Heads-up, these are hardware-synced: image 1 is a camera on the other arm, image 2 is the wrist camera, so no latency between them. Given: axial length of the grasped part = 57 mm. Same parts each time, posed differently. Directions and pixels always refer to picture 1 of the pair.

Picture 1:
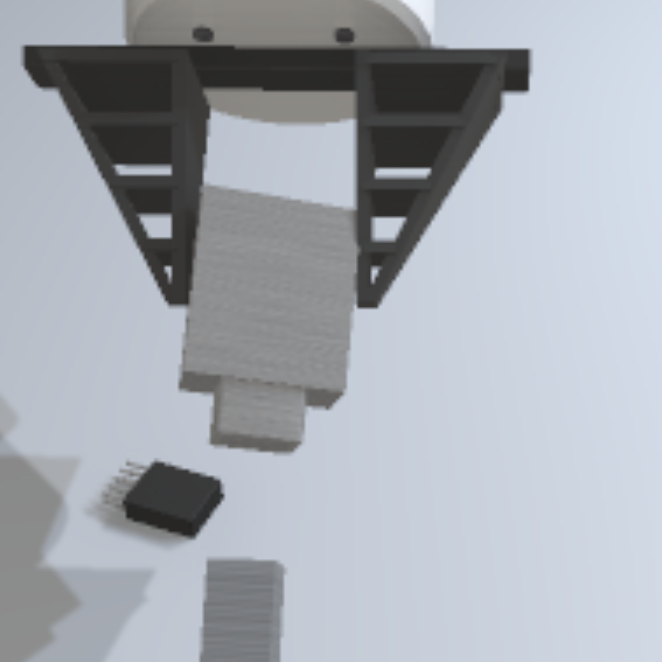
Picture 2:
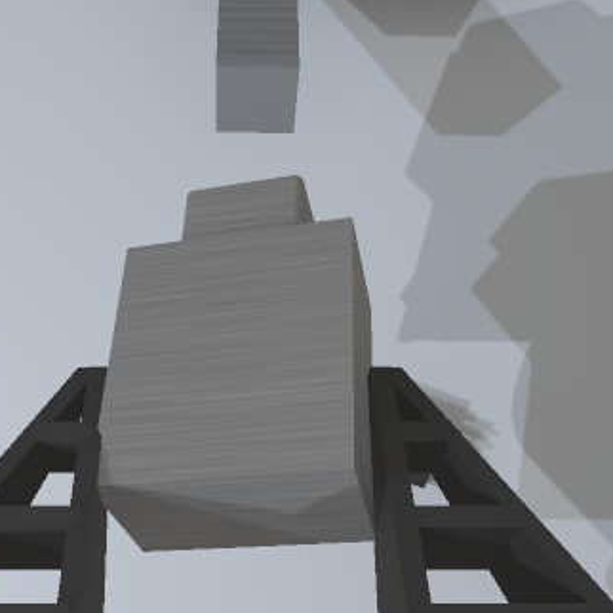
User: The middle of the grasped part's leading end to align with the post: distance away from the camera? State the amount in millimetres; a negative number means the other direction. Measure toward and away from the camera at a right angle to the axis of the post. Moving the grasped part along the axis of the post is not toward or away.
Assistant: -2.7
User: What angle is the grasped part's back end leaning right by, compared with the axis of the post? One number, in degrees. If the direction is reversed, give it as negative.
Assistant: 2
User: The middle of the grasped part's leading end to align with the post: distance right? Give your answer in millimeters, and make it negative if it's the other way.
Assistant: -0.2
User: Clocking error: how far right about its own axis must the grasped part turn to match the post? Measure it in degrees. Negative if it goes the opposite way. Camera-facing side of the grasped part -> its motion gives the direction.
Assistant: -15
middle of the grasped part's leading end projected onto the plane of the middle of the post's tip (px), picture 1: [247, 563]
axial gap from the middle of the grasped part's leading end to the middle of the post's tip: 28.6 mm

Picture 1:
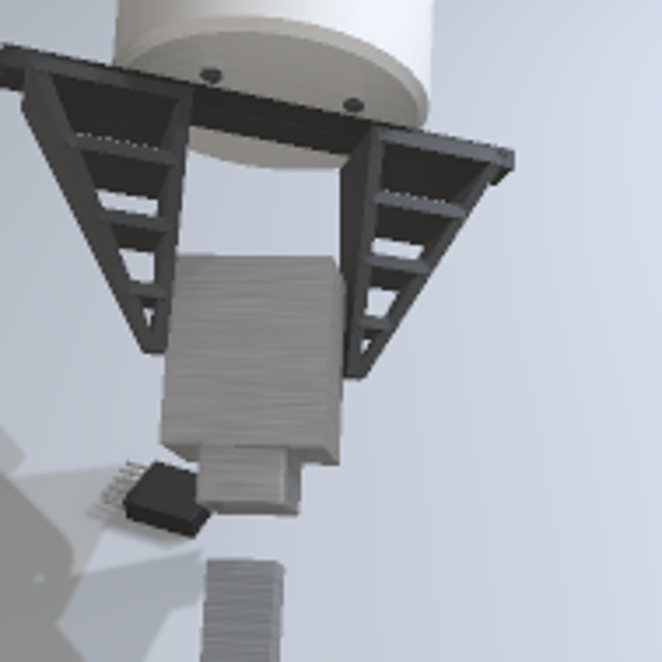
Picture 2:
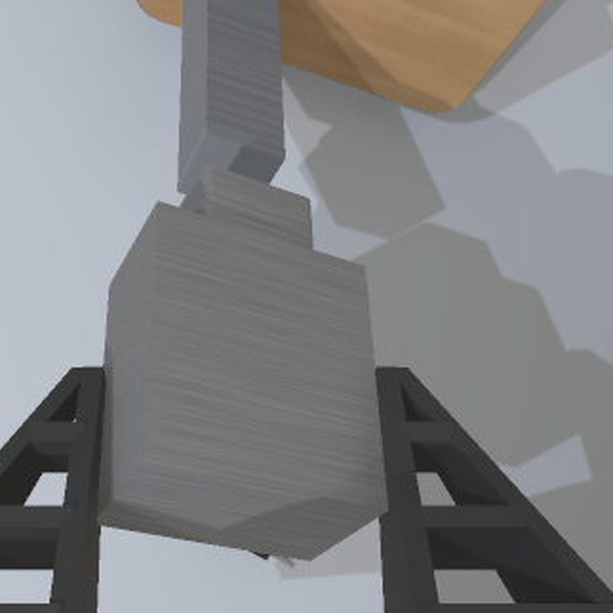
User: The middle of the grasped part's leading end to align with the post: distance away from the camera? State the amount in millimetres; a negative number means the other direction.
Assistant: 2.2
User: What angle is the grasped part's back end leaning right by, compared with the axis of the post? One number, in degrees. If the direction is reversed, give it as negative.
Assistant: 0
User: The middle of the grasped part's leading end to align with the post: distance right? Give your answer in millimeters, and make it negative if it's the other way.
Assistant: 0.3
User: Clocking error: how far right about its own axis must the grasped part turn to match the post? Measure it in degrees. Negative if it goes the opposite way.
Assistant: 3
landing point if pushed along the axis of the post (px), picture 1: [245, 561]
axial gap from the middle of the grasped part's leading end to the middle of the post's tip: 12.2 mm

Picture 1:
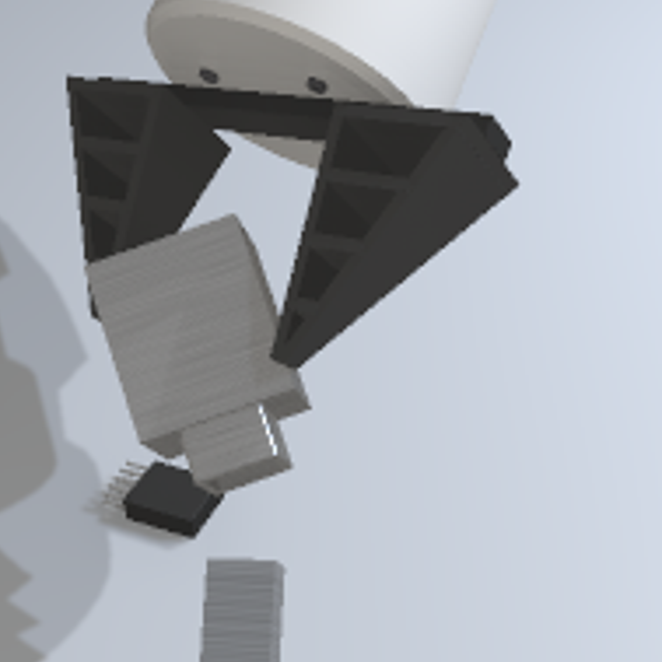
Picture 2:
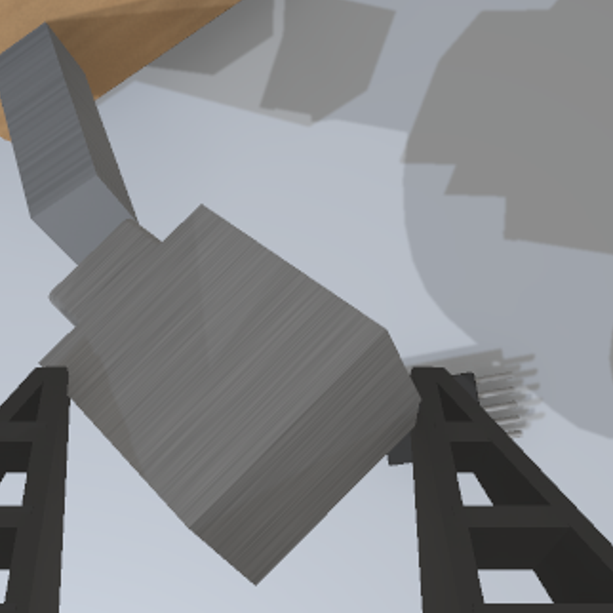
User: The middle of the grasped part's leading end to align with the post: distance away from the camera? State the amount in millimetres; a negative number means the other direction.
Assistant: -0.8
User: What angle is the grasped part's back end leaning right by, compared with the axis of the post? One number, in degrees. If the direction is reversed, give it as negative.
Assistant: -21
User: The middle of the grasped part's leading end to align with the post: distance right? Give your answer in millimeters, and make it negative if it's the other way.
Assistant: 1.5
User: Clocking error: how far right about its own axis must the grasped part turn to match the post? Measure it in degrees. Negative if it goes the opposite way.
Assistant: 3
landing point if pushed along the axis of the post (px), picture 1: [240, 562]
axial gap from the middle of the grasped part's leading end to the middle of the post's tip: 20.4 mm

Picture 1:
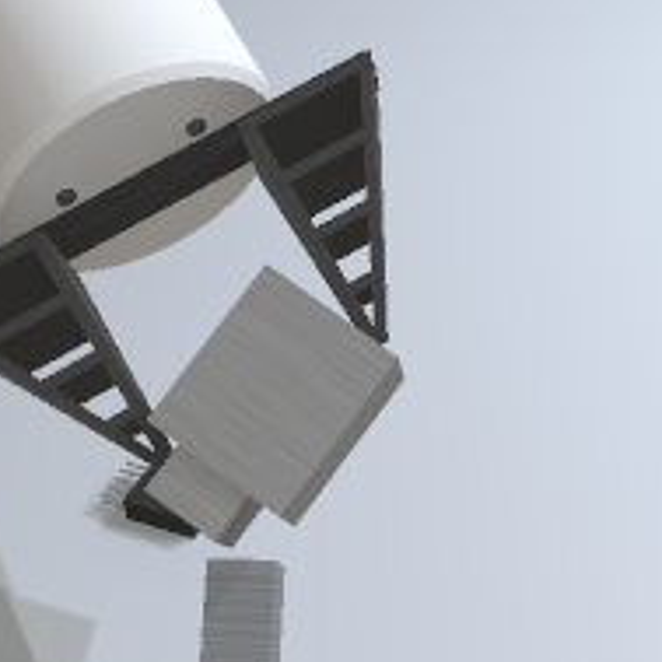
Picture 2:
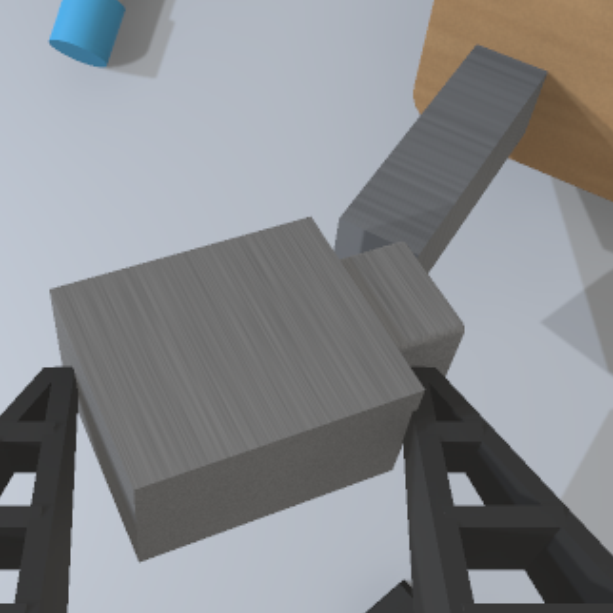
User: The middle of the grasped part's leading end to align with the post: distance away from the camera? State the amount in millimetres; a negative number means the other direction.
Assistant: 0.3
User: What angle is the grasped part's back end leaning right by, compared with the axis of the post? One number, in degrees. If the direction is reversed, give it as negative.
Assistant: 33
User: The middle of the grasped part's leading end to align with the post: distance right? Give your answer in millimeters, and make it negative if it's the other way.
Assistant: 13.7
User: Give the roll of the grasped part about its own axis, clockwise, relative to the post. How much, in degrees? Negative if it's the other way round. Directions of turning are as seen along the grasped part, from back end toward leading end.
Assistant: 0
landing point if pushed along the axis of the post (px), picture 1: [186, 559]
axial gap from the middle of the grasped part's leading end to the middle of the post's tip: 9.1 mm
